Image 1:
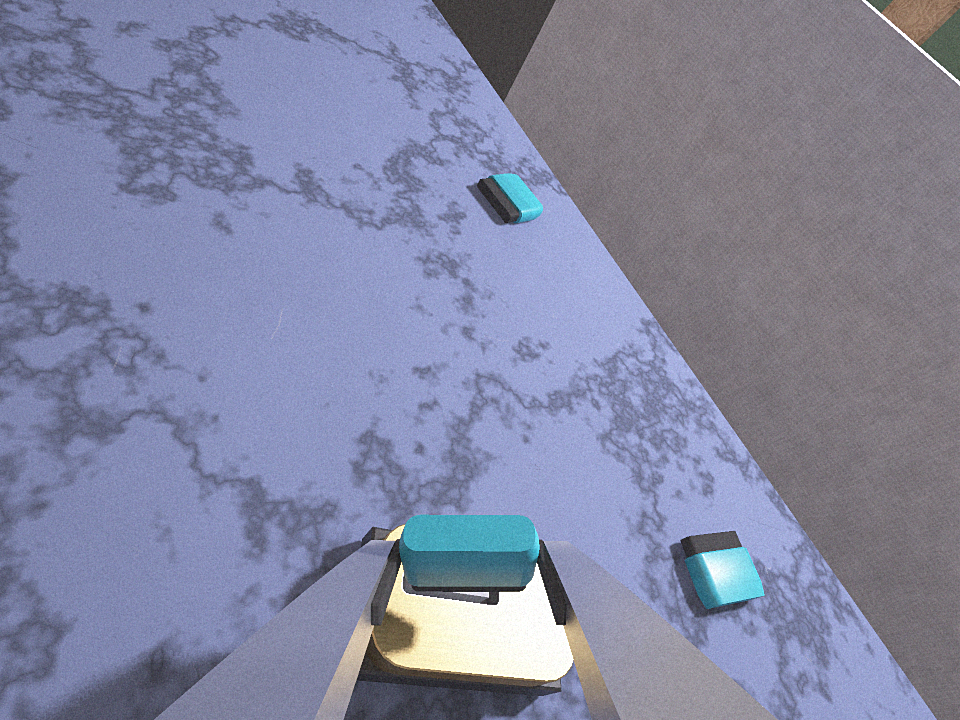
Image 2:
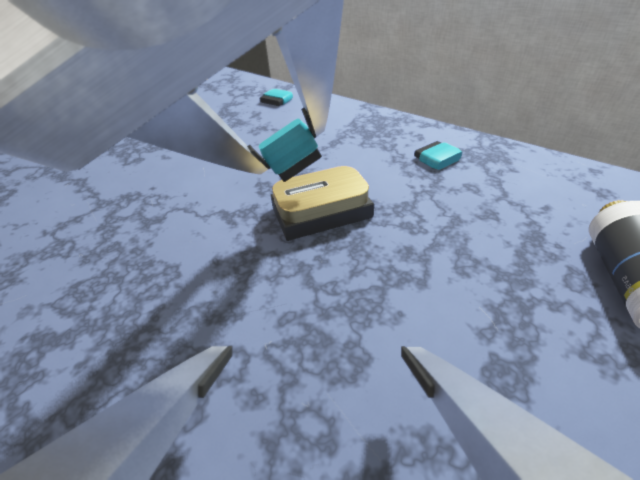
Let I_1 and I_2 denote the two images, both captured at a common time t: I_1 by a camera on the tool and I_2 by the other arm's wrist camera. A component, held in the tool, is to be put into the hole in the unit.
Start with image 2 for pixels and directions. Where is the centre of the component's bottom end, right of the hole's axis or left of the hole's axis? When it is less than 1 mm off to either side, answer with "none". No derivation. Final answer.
Left
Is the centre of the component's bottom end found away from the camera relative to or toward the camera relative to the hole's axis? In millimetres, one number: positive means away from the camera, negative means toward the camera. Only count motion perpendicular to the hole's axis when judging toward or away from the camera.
-3.6
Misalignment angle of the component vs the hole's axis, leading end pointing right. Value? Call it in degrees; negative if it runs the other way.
+24
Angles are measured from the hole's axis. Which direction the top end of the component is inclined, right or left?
It is inclined to the left.
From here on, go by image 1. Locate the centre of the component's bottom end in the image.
(469, 579)
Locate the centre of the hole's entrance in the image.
(452, 587)
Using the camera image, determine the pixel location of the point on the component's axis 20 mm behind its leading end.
(469, 550)
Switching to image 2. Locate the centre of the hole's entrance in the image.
(306, 187)
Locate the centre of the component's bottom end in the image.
(302, 168)
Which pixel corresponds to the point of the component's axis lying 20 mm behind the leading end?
(287, 146)
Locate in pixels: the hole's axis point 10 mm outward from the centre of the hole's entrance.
(305, 176)
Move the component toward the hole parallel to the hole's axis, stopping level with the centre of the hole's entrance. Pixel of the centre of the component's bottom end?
(304, 190)
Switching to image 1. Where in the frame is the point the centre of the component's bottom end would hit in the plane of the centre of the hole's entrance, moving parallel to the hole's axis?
(443, 596)
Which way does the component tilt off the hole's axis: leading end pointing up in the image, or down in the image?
Down
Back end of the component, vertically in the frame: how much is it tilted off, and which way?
6°, up
